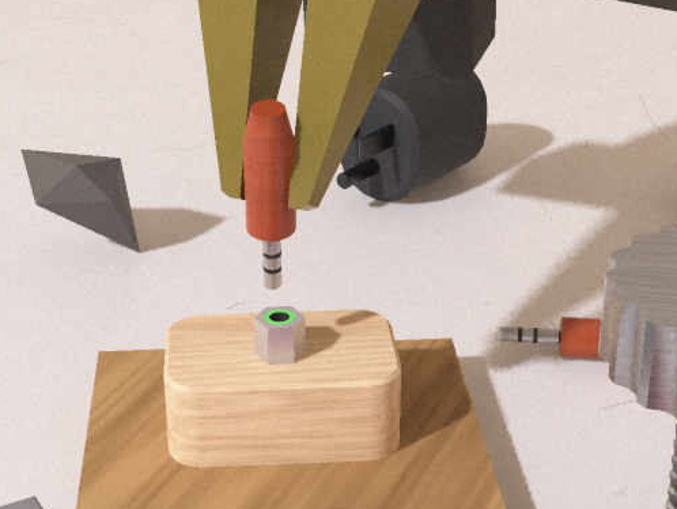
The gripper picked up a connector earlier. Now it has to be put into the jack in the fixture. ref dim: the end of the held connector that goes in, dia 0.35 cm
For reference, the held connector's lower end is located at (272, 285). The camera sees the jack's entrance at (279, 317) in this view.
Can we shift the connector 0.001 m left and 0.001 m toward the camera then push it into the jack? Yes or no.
No. That move goes the wrong way. Tilt the connector's upper end 10° away from the camera, pivoting on its bottom. Shift the connector 0.001 m right and 0.001 m toward the camera. Then push it straight in.

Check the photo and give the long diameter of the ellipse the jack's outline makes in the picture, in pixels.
21 px

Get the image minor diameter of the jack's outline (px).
10 px

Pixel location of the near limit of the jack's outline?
(279, 322)

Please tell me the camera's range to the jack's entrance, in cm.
27.0 cm

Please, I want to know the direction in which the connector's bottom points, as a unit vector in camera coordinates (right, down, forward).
[0.02, 0.80, 0.60]

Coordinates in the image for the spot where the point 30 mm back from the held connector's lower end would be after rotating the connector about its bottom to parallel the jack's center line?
(269, 141)

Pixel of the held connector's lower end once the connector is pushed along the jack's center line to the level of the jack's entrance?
(273, 315)

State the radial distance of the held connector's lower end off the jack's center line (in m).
0.001 m
